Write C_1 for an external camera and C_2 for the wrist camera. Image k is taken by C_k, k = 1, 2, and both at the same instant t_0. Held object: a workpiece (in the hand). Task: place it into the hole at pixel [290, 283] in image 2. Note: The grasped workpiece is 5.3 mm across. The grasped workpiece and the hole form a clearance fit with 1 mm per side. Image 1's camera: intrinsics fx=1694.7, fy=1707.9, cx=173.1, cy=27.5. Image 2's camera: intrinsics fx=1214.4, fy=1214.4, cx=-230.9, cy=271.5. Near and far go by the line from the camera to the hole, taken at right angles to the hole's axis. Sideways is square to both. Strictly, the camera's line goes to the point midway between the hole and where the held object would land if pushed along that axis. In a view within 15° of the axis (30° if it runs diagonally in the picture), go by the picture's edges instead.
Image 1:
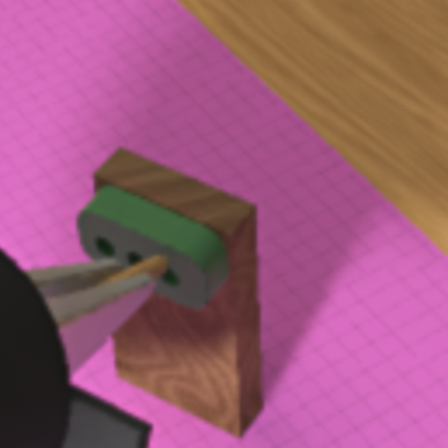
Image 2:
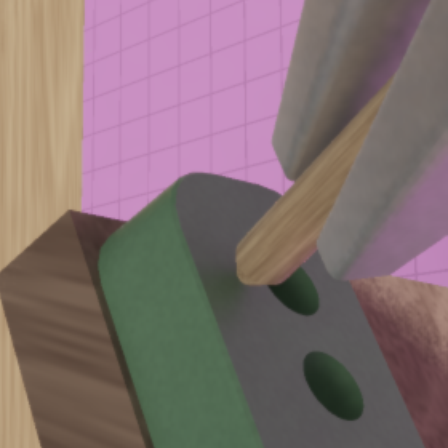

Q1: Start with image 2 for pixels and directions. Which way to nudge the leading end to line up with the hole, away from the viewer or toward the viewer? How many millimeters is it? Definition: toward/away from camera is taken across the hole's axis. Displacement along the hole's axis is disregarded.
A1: 6 mm away
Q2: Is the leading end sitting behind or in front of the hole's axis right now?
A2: in front
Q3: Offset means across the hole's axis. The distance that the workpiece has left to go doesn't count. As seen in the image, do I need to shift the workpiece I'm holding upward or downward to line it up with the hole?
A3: downward
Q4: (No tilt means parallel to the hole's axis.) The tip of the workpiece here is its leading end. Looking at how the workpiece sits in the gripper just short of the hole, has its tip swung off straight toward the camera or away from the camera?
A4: Its tip has swung 21° away from the camera.
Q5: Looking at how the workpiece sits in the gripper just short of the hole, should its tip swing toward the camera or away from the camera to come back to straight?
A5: Its tip should swing 21° toward the camera.
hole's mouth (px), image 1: [169, 276]
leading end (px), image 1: [165, 261]
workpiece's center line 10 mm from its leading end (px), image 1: [142, 272]
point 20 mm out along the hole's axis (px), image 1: [128, 323]
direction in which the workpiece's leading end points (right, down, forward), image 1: [0.61, -0.20, 0.77]
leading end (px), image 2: [248, 275]
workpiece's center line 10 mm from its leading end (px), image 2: [300, 222]
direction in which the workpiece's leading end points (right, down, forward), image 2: [-0.11, 0.46, 0.88]
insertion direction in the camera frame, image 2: [-0.44, 0.52, 0.73]
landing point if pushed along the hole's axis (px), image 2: [243, 278]
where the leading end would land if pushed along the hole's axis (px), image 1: [166, 260]
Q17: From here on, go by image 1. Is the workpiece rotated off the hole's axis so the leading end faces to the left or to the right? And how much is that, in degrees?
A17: 15° right
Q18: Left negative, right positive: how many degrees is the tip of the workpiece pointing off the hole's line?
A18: 15°
